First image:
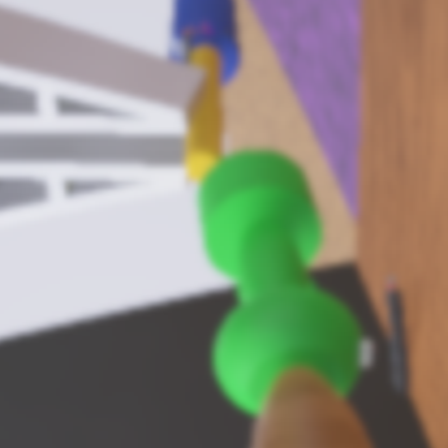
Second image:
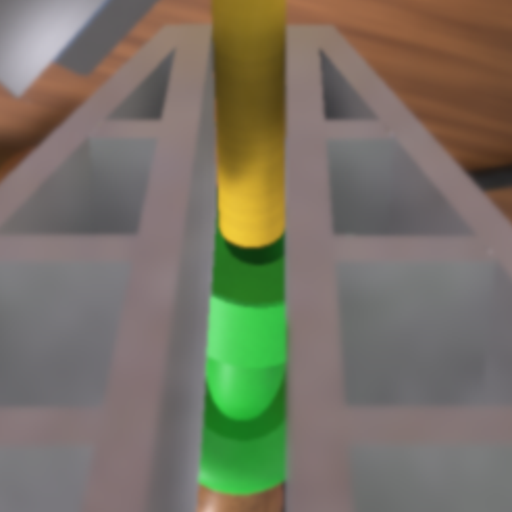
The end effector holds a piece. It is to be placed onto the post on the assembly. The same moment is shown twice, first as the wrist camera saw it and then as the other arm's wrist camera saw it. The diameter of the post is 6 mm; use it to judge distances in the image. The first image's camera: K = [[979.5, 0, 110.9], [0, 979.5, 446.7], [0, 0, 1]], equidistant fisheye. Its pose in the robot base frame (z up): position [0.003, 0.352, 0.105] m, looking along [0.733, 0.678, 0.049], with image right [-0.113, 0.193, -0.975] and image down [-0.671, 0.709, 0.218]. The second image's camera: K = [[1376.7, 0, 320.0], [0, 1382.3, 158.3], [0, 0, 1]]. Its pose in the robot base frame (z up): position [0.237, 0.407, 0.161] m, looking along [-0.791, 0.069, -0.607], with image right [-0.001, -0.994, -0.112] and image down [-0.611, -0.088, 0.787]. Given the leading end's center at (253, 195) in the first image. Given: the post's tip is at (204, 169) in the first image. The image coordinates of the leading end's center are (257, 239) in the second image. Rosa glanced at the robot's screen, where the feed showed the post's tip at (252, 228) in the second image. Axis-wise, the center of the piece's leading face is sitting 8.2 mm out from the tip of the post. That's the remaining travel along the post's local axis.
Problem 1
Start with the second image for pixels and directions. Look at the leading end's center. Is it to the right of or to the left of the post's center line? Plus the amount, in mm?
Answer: 0.4 mm right
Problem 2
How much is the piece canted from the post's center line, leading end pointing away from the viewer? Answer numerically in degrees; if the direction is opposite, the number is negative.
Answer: -6
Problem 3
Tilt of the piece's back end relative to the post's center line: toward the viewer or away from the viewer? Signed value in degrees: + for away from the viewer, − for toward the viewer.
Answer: 6
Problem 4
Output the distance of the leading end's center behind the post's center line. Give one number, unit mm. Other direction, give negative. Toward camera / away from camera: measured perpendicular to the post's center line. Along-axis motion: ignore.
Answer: 6.9
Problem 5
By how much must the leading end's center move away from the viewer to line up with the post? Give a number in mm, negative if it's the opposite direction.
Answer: -6.9
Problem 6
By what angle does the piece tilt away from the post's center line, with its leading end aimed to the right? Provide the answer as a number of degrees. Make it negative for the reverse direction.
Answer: 4
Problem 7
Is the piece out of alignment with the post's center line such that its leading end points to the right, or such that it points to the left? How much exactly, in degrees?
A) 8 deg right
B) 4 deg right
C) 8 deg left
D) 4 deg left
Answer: B
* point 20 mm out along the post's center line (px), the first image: (204, 240)
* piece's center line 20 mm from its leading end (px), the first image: (273, 283)
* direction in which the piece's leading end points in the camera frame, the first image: [-0.02, -0.75, 0.66]
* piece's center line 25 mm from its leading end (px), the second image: (243, 382)
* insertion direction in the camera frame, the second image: [0.02, -0.75, -0.66]
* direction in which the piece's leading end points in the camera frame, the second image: [0.10, -0.68, -0.72]
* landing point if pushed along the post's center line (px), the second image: (256, 178)
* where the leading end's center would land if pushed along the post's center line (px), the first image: (251, 168)
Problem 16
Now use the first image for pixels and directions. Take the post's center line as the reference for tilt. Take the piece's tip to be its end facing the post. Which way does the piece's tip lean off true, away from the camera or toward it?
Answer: Toward
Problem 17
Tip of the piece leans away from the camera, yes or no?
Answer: No
